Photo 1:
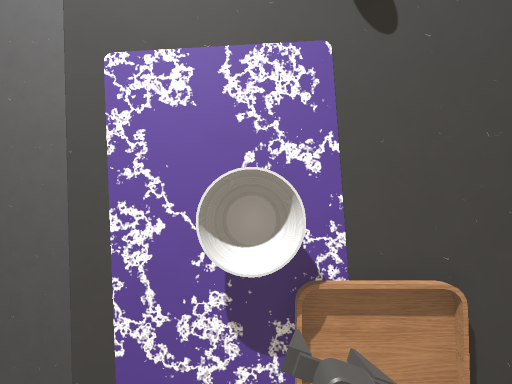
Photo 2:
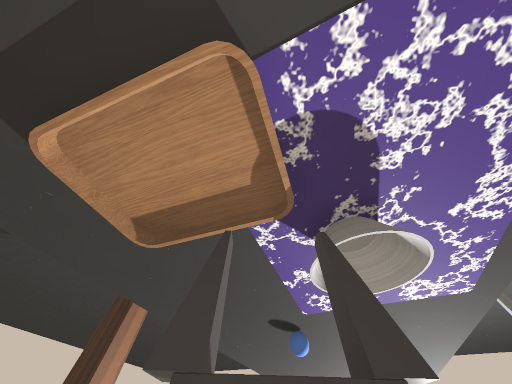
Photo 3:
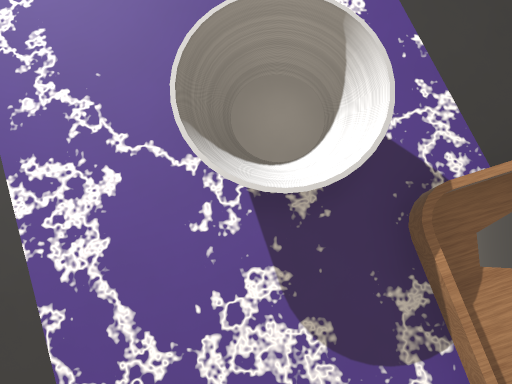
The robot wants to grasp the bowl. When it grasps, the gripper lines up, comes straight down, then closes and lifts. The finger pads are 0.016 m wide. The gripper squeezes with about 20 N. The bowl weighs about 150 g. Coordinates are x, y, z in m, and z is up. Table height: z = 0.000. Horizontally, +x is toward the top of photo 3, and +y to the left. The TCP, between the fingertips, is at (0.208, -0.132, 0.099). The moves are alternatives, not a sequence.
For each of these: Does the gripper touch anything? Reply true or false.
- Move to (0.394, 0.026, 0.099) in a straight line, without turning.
false
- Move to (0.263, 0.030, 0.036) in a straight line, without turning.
true
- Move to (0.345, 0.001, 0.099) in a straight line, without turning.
false
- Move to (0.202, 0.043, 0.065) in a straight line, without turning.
false
